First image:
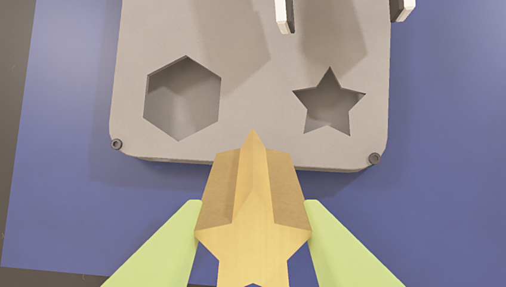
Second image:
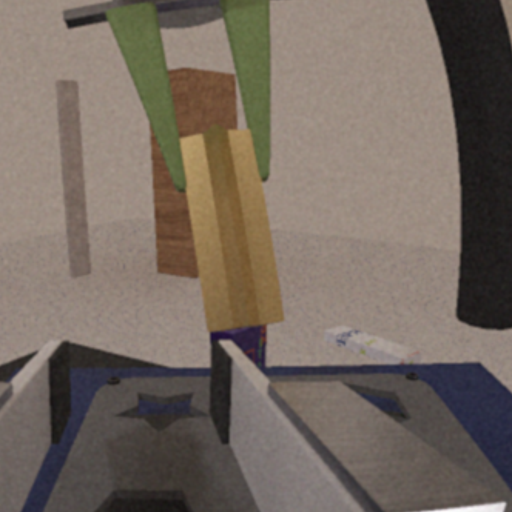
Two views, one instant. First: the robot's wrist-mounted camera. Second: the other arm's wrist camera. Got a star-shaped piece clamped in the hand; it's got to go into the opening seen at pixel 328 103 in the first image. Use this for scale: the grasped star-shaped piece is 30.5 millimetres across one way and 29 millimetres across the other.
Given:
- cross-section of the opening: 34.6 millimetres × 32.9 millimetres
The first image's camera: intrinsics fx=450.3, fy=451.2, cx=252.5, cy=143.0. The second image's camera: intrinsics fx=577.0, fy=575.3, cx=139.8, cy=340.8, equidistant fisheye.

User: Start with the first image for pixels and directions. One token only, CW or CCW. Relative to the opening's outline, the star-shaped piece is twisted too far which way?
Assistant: CCW
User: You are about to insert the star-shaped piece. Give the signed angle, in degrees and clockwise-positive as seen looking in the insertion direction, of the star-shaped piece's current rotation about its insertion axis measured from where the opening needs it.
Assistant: -2.8°
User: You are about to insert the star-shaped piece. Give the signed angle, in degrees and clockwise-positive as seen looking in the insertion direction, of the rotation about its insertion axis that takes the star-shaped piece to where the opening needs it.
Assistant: +2.8°
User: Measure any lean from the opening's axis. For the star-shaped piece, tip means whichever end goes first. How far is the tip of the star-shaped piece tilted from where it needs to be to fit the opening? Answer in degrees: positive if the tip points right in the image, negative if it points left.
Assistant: -5.7°
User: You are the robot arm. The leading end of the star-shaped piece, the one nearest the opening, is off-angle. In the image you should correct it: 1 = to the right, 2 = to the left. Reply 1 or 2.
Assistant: 1
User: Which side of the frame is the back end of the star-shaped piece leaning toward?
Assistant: Right
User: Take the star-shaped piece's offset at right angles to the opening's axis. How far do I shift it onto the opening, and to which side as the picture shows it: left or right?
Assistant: 33.0 mm to the right
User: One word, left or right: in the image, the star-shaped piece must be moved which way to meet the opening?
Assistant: right
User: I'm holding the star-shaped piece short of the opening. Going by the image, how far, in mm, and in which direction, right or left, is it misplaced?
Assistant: 33.0 mm, left
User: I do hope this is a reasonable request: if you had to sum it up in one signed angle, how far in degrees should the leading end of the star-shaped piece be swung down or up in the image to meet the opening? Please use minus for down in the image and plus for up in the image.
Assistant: -20.6°
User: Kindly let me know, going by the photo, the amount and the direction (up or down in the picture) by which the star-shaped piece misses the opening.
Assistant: Down, 29.7 mm
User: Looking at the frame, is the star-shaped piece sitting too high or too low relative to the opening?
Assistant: Too low
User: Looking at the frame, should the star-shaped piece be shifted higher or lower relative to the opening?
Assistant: Higher
